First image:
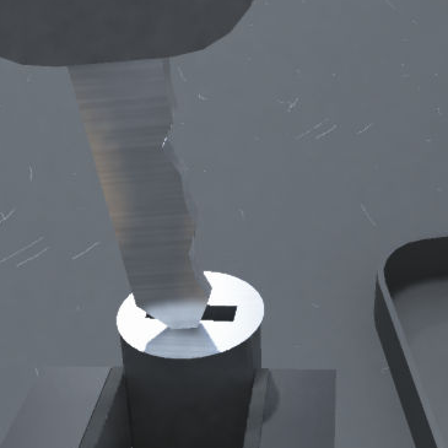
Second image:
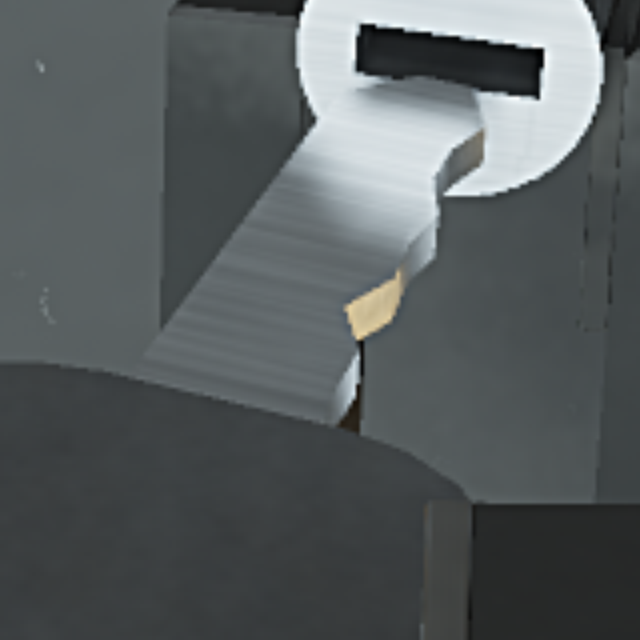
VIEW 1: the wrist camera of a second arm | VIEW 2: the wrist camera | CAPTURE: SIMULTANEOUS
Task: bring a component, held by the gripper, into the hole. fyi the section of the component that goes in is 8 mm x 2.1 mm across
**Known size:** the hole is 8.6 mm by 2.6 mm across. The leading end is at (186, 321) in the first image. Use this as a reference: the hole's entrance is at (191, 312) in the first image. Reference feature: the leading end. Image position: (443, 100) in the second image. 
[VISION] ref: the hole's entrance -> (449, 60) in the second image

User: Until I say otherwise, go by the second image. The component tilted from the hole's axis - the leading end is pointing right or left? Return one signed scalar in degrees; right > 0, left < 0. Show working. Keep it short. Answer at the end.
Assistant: Leading end at (443, 100)
30 mm back along its center line: (194, 470)
If it were straight, that would be at (308, 478)
The difference has a component of 110.6 px left
At about 27.33 px/mm, that's 110.6 / 27.33 = 4.0 mm
Its back end leans asin(4.0 / 30) = 8° that way, so its leading end points right
Final answer: +8
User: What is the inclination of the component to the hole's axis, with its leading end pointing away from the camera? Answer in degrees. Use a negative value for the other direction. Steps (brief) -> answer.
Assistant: If it were straight, the component would be seen about 29° from end-on
It's seen about 33° from end-on
Its back end leans 33 - 29 = 4° farther from the camera, so its leading end points closer to the camera
Final answer: -4
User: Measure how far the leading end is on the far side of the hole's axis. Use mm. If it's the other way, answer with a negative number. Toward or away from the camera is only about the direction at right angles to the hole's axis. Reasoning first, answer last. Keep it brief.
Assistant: The second image: leading end at (443, 100), hole at (449, 60)
The first image: leading end at (186, 321), hole at (191, 312)
Let g be the gap along the axis, d the offset away from the second image's camera, and s the offset to the right in the second image
s ≈ 0.4 mm
In the second image it looks 1.8 mm out along the axis: 0.48 g + 0.88 d = 1.8
In the first image it looks -0.8 mm out along the axis: 0.81 g - 0.53 d - 0.26 s = -0.8
Solving: g = 0.4 mm, d = 1.9 mm
Final answer: +1.9
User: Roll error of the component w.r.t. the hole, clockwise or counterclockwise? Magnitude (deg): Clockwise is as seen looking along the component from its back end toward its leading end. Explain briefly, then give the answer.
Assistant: Across its leading end, its midline runs from (418, 95) to (468, 106)
Matched to the hole, that would run from (418, 95) to (468, 106)
So it's rolled about 0°
Final answer: 0 degrees
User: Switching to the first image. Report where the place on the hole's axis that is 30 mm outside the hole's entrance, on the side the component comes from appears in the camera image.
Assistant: (172, 19)
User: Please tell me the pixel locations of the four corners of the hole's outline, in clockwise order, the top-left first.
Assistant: (150, 302), (237, 306), (233, 322), (144, 319)
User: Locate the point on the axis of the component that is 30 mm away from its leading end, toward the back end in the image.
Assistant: (111, 26)
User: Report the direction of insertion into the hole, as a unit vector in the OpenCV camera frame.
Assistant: [-0.05, 0.89, 0.46]
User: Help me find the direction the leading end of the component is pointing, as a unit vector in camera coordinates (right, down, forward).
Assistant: [0.09, 0.87, 0.48]
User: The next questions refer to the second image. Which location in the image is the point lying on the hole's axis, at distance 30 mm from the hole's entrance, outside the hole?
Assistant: (315, 430)
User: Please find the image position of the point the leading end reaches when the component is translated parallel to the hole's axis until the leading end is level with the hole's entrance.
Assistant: (444, 97)
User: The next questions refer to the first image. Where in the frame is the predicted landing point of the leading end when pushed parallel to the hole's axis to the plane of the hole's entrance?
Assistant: (187, 324)
